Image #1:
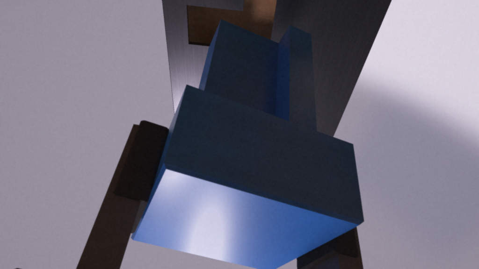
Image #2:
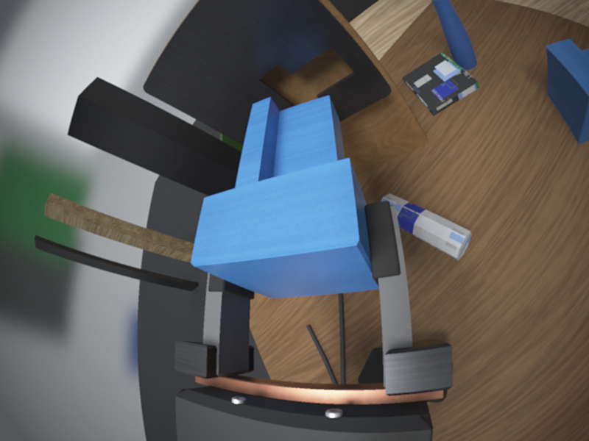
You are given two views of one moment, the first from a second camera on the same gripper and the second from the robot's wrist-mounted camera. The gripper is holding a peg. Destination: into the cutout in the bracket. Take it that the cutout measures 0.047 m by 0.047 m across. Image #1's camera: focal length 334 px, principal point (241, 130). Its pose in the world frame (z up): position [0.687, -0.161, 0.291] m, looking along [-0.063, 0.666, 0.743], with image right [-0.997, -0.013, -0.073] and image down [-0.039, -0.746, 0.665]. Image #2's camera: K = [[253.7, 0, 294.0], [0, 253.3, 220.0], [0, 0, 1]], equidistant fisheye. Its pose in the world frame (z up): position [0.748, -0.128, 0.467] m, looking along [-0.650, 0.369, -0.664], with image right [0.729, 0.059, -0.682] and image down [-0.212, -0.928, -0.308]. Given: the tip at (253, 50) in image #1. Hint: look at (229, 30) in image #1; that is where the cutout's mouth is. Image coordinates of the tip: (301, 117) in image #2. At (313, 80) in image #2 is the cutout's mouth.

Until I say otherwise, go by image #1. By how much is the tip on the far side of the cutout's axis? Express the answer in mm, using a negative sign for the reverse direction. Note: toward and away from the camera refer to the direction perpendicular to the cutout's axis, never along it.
-4.5
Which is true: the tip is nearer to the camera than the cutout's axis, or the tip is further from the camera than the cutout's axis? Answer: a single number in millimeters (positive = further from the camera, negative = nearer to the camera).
-4.5
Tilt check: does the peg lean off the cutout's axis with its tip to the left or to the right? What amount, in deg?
right, 1 degree
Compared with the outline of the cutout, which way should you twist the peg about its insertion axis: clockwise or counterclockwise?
Twist it counterclockwise.
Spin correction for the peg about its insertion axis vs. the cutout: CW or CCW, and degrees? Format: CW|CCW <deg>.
CCW 19
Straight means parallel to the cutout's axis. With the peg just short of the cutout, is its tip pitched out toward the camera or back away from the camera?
Out toward the camera
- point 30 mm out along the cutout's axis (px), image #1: (223, 62)
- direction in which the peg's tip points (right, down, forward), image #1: [0.10, -0.78, 0.62]
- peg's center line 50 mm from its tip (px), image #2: (300, 184)
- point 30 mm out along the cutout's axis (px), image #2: (316, 110)
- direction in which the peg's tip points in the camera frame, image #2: [0.02, -0.88, 0.47]
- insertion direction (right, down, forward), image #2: [-0.01, -0.90, 0.43]
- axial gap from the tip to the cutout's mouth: 22.2 mm
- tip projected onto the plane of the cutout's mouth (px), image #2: (300, 96)
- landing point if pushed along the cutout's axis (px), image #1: (255, 26)
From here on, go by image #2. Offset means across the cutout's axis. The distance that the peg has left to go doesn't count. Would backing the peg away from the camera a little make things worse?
Yes
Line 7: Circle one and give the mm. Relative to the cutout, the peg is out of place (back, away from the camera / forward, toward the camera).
Back, away from the camera, 11.6 mm
